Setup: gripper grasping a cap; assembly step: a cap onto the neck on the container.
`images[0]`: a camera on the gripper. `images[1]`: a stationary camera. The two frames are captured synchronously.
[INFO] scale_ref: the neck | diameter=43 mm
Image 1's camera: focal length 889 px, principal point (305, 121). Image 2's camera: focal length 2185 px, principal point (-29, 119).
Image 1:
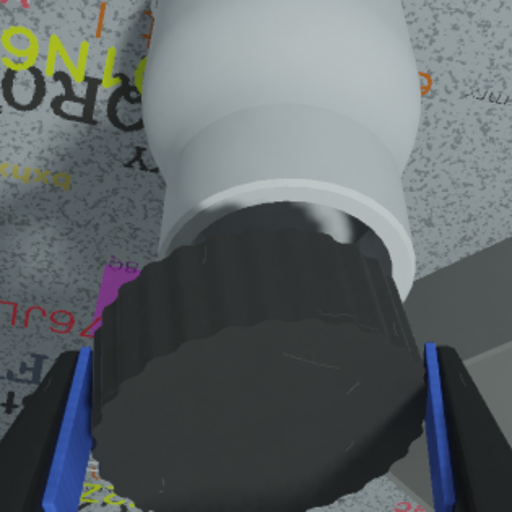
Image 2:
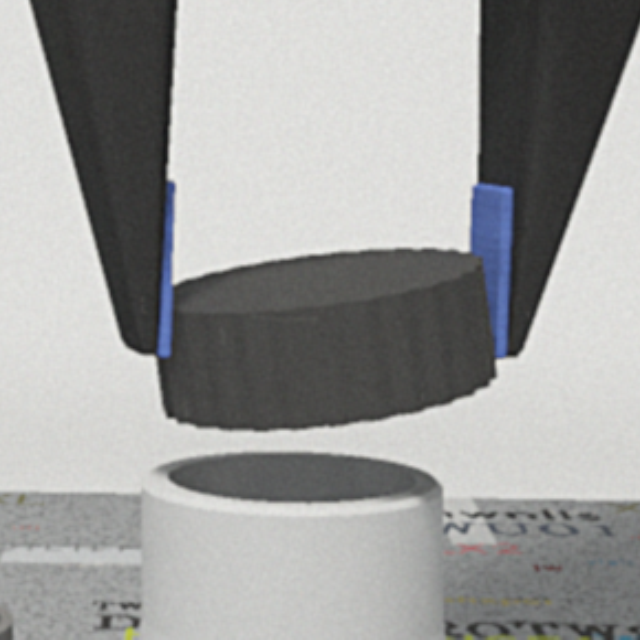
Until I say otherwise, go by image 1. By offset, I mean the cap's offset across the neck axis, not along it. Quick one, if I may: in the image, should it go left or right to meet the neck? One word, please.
right
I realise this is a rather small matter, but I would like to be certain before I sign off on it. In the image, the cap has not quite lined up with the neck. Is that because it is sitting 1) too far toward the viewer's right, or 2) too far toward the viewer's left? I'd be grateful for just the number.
2
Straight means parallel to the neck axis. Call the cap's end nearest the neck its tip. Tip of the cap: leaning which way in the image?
Left
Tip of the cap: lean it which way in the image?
Right
